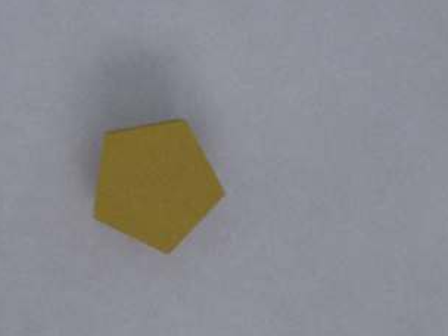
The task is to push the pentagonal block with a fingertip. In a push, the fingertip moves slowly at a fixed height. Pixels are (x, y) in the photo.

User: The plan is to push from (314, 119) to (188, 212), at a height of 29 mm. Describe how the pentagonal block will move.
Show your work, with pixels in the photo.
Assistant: In the photo, it goes mostly left.
The center of mass is at (153, 179). Projected to the push's height, it's at (154, 183).
The push's line passes below the center of mass.
Pushing left, below the center of mass, turns it clockwise.
Answer: It slides, and turns clockwise by about 35° (seen from above).
